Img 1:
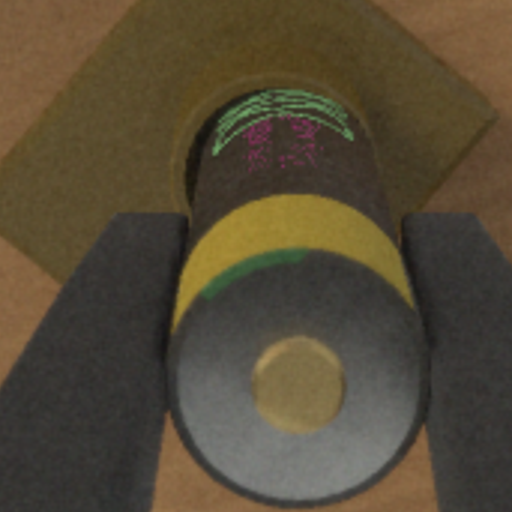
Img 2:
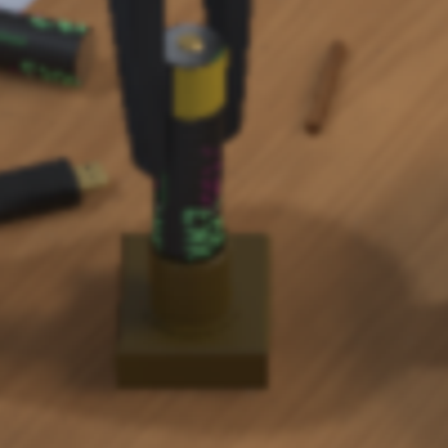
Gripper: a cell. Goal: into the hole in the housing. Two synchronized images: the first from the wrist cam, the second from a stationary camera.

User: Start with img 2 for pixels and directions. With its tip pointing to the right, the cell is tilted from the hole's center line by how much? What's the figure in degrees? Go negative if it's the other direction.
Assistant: -1
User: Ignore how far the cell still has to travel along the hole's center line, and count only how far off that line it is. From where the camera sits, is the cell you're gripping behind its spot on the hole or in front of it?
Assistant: In front
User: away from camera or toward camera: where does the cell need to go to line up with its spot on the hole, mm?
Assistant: away from camera, 1.0 mm
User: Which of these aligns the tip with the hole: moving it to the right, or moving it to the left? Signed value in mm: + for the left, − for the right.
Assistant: -0.5
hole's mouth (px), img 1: x=275, y=177
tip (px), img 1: x=288, y=176
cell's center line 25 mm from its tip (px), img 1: x=292, y=257
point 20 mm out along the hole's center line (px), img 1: x=281, y=243
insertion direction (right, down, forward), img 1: [-0.03, -0.09, 1.00]
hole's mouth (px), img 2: x=189, y=239
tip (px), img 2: x=187, y=236
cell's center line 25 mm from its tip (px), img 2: x=188, y=143
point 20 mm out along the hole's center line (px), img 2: x=188, y=165
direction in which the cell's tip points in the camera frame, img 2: [0.00, 0.74, 0.67]
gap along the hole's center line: 1.7 mm
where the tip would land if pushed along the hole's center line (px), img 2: x=187, y=243
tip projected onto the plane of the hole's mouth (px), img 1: x=287, y=171
